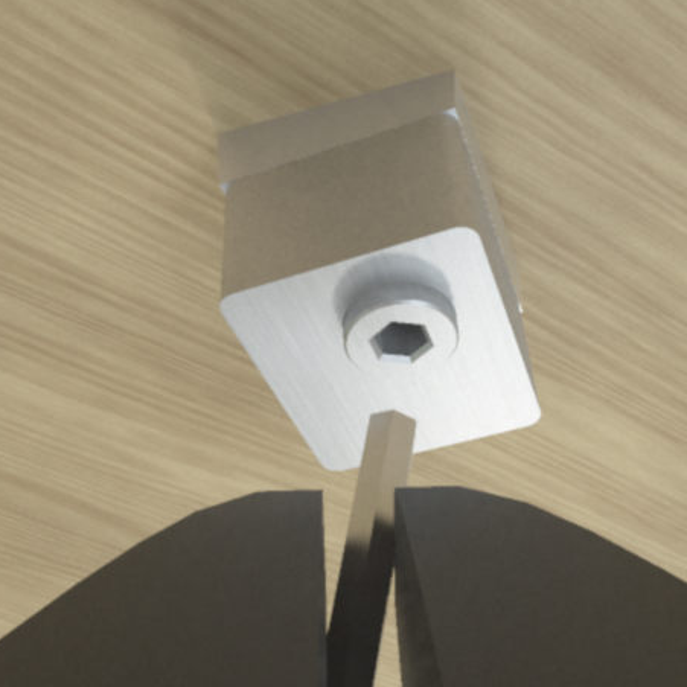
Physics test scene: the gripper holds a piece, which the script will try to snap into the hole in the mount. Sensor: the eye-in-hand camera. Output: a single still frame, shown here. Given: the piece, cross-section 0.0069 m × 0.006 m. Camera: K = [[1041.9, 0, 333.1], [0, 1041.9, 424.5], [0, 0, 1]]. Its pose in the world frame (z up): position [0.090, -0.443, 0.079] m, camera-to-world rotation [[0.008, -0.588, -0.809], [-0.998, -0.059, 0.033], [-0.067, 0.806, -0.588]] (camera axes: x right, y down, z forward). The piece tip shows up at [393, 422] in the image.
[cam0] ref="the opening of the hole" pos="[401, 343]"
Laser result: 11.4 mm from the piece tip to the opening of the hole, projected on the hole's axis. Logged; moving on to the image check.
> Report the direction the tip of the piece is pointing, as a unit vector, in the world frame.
[0.04, -0.11, -0.99]
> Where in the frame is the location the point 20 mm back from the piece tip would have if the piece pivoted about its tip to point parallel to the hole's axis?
[404, 557]
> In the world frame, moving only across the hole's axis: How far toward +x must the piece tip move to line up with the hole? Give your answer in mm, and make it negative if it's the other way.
2.4
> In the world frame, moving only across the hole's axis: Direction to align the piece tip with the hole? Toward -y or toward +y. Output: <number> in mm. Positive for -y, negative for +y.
1.7
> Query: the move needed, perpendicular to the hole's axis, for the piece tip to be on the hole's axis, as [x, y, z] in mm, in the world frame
[2.4, -1.7, -0.3]
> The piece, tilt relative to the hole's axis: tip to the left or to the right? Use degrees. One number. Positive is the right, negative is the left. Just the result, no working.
12
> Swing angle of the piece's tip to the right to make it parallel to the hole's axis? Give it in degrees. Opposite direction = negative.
-12
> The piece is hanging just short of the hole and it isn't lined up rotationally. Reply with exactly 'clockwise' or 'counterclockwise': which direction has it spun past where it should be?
clockwise
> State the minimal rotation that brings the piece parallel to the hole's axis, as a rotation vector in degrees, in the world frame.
[12, 4, 0]
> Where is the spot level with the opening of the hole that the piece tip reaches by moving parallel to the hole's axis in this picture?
[387, 355]
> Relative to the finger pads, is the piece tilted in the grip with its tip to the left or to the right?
Right
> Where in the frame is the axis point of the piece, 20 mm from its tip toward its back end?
[368, 561]
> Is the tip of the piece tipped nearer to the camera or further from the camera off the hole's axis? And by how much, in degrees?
3° nearer
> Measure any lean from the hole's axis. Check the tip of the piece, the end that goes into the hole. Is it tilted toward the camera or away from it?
Toward the camera
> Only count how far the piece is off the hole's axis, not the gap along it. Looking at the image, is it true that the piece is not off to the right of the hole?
Yes
